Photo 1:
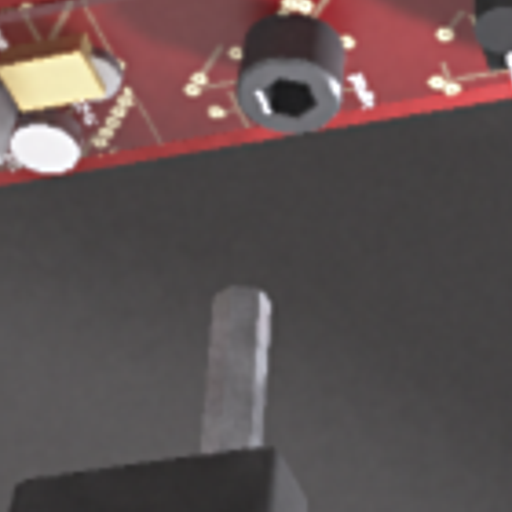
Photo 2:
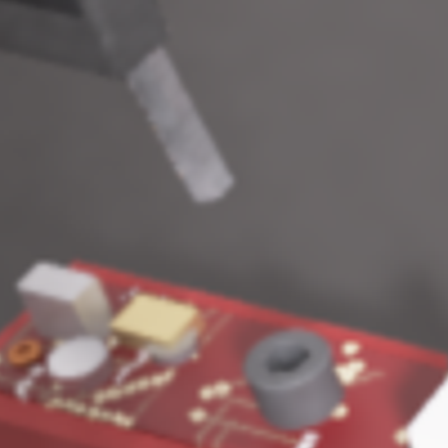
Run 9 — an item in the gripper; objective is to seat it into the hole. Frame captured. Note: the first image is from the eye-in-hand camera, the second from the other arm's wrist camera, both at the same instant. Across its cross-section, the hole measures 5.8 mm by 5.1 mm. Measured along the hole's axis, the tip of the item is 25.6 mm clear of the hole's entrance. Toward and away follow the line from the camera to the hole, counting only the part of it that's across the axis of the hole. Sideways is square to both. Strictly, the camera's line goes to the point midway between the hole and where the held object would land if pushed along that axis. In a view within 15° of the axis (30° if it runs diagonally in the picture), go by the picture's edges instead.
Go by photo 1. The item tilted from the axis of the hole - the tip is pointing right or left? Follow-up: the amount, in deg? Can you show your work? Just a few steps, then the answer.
Tip at (242, 297)
10 mm back along its center line: (235, 394)
If it were straight, that would be at (229, 386)
The difference has a component of 6.4 px right
At about 11.6 px/mm, that's 6.4 / 11.6 = 0.6 mm
Its tail end leans asin(0.6 / 10) = 3° that way, so its tip points left
So: Left, 3°
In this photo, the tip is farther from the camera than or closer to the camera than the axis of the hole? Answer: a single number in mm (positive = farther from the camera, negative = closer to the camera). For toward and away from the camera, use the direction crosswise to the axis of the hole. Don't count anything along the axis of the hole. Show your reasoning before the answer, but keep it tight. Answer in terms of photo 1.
Photo 1: tip at (242, 297), hole at (288, 99)
Photo 2: tip at (211, 187), hole at (285, 356)
Let g be the gap along the axis, d the offset away from photo 1's camera, and s the offset to the right in photo 1
s ≈ -1.8 mm
In photo 1 it looks 18.3 mm out along the axis: 0.7 g + 0.71 d + 0.01 s = 18.3
In photo 2 it looks 21.0 mm out along the axis: 0.78 g - 0.19 d - 0.6 s = 21.0
Solving: g = 25.7 mm, d = 0.5 mm
So: 0.5
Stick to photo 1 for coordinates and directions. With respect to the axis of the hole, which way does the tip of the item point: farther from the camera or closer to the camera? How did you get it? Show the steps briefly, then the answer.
If it were straight, the item would be seen about 52° from end-on
It's seen about 58° from end-on
Its tail end leans 58 - 52 = 6° farther from the camera, so its tip points closer to the camera
So: Closer
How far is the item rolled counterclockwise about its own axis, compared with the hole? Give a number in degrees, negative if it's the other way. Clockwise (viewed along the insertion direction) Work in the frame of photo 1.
-1
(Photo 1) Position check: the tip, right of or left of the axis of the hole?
Left
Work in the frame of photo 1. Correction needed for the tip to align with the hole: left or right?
Right
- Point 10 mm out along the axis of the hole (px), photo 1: (278, 171)
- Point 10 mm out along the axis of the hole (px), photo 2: (262, 295)
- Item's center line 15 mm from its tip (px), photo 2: (160, 91)
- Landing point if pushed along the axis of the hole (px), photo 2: (274, 352)
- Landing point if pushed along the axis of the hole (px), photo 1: (269, 100)
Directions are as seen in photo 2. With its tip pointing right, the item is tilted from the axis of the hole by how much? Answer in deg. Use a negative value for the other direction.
6
